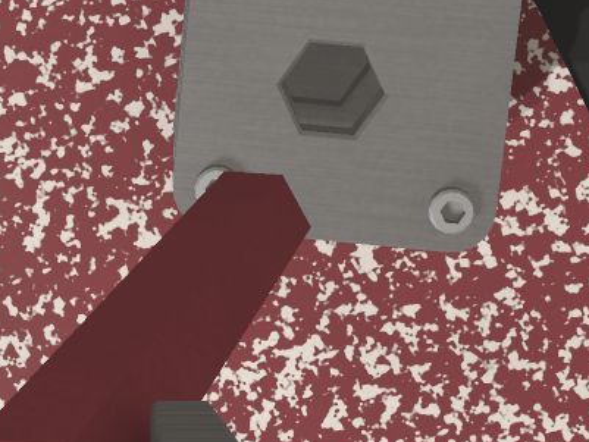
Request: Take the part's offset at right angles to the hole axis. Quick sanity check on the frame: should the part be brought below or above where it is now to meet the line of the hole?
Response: Above
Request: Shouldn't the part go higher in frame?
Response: Yes
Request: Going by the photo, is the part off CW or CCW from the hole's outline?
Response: It's off 5° CCW.
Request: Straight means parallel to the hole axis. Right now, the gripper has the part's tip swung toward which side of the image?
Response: Right
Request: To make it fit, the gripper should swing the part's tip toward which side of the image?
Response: Left
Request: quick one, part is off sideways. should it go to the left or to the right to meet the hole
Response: to the right
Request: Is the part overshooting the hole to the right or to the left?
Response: left
